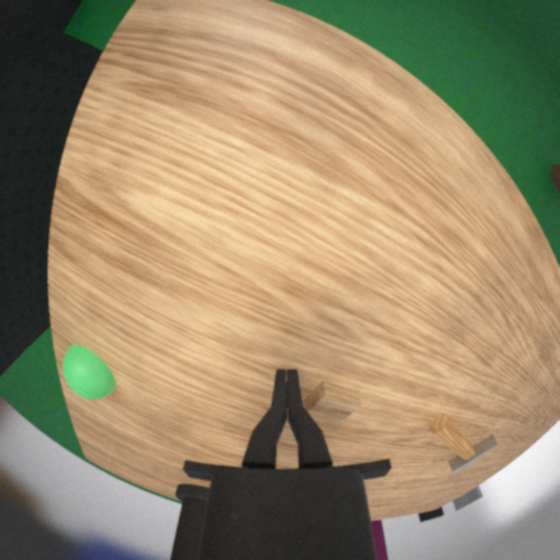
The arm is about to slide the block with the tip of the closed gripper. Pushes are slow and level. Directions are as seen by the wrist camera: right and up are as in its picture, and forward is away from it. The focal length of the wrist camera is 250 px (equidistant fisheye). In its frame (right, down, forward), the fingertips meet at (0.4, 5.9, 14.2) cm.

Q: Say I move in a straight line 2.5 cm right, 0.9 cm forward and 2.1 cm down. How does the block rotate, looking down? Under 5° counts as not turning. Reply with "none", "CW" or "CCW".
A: none
